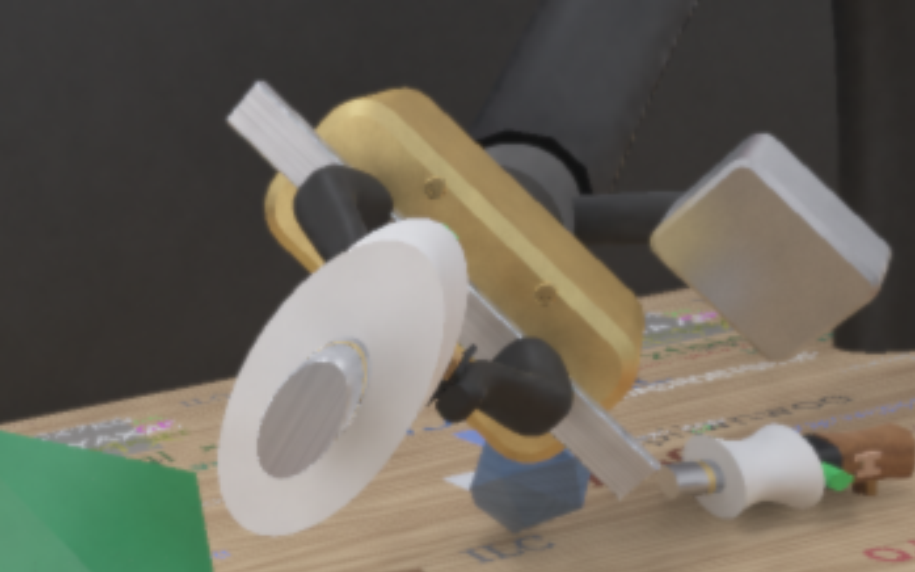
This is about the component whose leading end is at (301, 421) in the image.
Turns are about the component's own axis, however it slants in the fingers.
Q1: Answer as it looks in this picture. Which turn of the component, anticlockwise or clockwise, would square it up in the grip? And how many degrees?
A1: Clockwise, 14 degrees
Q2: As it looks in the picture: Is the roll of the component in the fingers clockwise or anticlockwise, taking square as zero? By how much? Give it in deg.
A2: Anticlockwise, 14 degrees
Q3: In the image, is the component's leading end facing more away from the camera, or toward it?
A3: Toward
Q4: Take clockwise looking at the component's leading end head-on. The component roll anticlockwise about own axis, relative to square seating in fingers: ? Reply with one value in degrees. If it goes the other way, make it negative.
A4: 14
